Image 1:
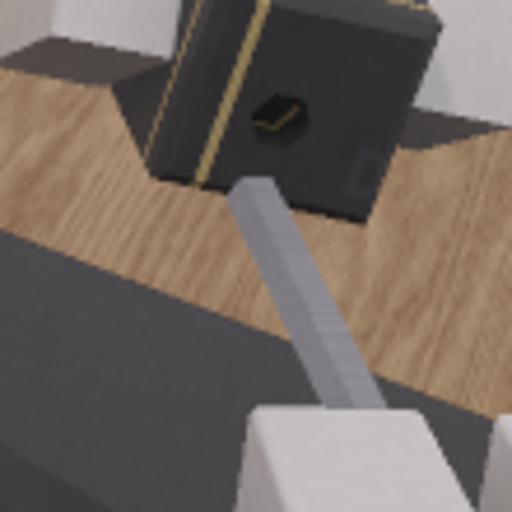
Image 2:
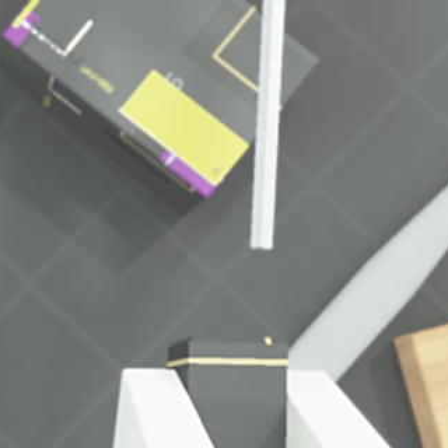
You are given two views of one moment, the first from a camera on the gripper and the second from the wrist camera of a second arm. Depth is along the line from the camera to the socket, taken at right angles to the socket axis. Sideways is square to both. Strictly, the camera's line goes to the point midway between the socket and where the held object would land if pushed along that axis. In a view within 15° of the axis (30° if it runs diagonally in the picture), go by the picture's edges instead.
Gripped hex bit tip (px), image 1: (253, 197)
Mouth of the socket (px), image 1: (280, 121)
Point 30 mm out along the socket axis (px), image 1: (400, 338)
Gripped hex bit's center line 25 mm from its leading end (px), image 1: (344, 384)
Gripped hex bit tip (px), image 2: (261, 249)
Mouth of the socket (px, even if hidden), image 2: (228, 340)
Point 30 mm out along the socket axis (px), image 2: (232, 134)
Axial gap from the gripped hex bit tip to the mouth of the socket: 13.4 mm
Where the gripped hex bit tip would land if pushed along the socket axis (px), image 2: (259, 341)
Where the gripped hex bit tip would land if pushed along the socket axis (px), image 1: (207, 108)
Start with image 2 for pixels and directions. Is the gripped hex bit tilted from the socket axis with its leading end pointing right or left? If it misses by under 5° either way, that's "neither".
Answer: neither
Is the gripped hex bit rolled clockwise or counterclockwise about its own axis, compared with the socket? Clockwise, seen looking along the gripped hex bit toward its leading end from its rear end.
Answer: Counterclockwise
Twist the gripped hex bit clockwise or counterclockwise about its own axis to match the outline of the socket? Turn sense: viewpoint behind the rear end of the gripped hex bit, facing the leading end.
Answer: Clockwise
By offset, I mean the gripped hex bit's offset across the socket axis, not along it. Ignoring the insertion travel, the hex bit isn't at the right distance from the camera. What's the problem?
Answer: It's too far from the camera.
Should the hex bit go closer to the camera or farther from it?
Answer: Closer
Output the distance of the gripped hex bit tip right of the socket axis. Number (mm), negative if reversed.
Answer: 4.2
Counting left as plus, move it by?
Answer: 4.2 mm
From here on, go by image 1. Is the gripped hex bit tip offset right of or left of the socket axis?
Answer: Left
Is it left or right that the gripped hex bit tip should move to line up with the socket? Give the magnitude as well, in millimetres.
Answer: Right, 3.3 mm
